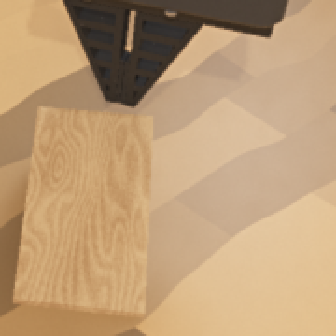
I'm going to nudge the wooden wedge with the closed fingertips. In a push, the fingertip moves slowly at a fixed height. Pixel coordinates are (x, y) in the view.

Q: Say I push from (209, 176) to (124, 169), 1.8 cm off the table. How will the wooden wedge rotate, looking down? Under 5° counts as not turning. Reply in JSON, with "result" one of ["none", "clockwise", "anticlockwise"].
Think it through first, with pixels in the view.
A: In the view, it goes mostly left.
The center of mass is at (88, 193). Projected to the push's height, it's at (89, 181).
The push's line passes above the center of mass.
Pushing left, above the center of mass, turns it counterclockwise.
Answer: {"result": "anticlockwise"}
